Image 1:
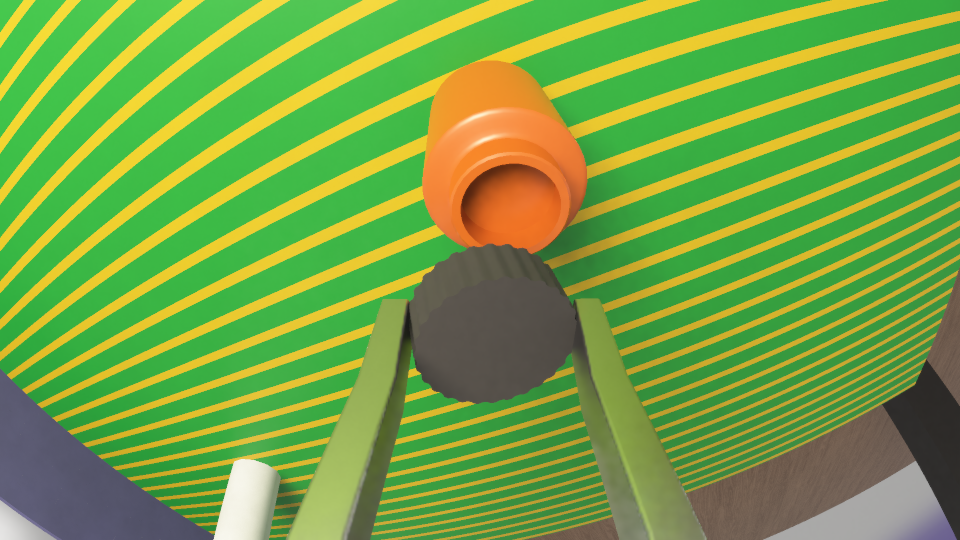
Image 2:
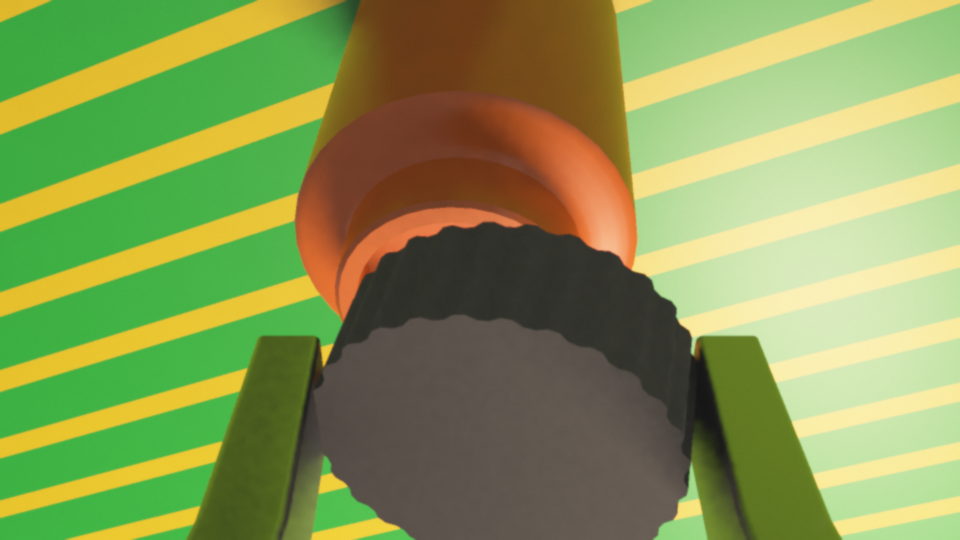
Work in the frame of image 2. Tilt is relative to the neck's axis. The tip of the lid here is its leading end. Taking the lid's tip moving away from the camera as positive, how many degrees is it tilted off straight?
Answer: -3°
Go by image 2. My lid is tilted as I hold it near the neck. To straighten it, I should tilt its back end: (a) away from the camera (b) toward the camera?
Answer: b
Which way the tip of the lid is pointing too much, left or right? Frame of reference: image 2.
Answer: It points too much to the right.
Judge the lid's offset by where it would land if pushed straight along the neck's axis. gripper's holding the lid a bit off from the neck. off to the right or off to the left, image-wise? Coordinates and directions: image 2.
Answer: to the right
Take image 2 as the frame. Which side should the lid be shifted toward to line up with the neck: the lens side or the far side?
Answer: the far side
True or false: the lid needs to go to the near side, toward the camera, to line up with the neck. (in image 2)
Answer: False
